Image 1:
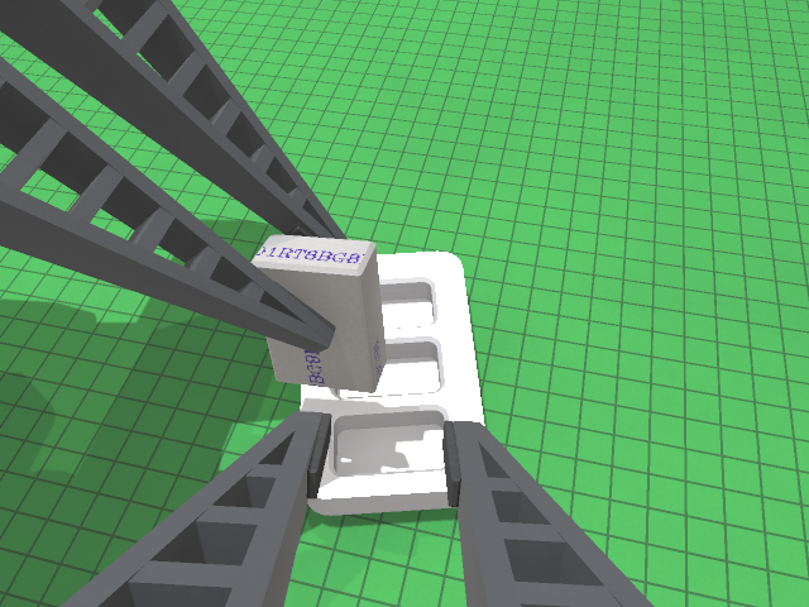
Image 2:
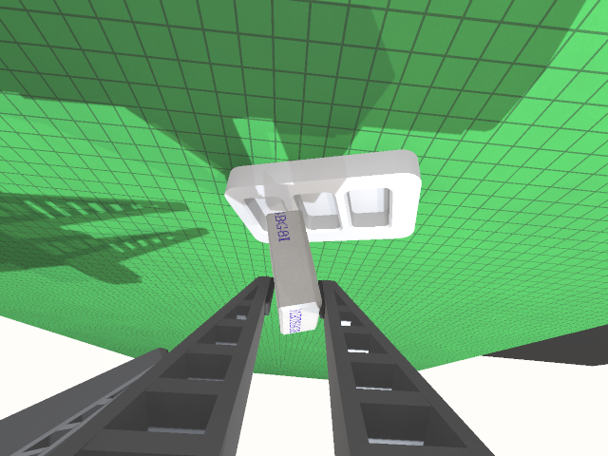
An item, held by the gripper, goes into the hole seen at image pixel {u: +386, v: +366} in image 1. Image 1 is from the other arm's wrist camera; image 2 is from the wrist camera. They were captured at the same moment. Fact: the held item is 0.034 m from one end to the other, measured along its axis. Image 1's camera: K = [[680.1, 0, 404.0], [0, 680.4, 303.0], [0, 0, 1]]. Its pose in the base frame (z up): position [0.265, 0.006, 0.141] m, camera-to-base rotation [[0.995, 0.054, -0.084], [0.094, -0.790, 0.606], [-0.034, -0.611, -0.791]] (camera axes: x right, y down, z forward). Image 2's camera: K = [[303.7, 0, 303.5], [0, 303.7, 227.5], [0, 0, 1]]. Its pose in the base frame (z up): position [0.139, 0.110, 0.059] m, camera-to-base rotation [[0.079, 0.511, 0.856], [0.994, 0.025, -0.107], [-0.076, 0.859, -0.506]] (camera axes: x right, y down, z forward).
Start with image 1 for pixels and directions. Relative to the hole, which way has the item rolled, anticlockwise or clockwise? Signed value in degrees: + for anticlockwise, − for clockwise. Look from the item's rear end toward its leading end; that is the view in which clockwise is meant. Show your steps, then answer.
Across its leading end, its midline runs from [288, 366] to [378, 377]
Matched to the hole, that would run from [285, 375] to [379, 368]
So it's rolled about 15° clockwise
=> -15
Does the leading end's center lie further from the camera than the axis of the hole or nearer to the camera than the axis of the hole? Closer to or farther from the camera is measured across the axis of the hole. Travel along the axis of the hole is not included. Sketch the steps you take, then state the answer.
Image 1: leading end at [332, 372], hole at [386, 366]
Image 2: leading end at [284, 230], hole at [318, 214]
Let g be the gap along the axis, d the offset away from image 1's camera, and s the offset to the right in image 1
s ≈ -13.6 mm
In image 1 it looks 0.0 mm out along the axis: 0.54 g + 0.84 d + 0.06 s = 0.0
In image 2 it looks 6.6 mm out along the axis: 0.84 g - 0.18 d + 0.51 s = 6.6
Solving: g = 14.3 mm, d = -8.3 mm
=> nearer
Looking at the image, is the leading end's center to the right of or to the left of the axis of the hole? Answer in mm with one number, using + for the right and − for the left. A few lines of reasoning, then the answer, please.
Leading end at [332, 372], hole at [386, 366]
Gap along the axis ≈ 14.4 mm
Pushed straight in, it lands at [339, 401]
Its miss has a component of 52.2 px to the left
Scale that way ≈ 3.85 px/mm
Offset = 52.2 / 3.85 = 13.6 mm
=> -13.6
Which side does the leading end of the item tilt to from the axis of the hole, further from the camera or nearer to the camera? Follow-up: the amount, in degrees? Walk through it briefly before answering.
Leading end at [332, 372]
30 mm back along its center line: [315, 268]
If it were straight, that would be at [315, 294]
The difference has a component of 28.5 px further from the camera
At about 3.66 px/mm, that's 28.5 / 3.66 = 7.8 mm
Its rear end leans asin(7.8 / 30) = 15° that way, so its leading end points nearer to the camera
=> nearer, 15°
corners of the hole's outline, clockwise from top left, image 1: [334, 345], [436, 338], [441, 389], [333, 396]
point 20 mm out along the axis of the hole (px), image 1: [382, 322]
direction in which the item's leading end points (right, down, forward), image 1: [0.06, 0.79, 0.60]
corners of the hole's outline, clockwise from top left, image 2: [291, 196], [332, 193], [341, 230], [307, 232]
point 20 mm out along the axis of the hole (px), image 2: [315, 257]
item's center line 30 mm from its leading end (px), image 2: [297, 307]
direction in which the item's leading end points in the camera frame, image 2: [-0.18, -0.81, 0.56]
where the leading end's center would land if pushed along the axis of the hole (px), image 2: [288, 199]
